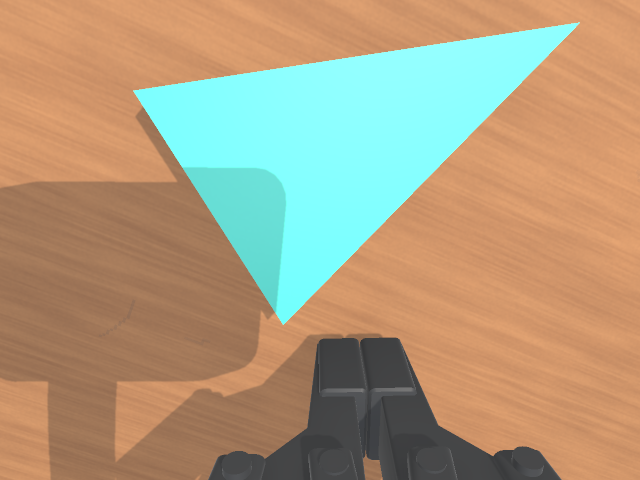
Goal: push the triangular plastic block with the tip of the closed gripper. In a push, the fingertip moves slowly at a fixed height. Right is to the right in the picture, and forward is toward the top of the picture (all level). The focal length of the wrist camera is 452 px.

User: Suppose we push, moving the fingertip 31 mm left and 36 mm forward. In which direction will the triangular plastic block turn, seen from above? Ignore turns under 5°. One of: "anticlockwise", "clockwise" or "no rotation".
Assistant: clockwise
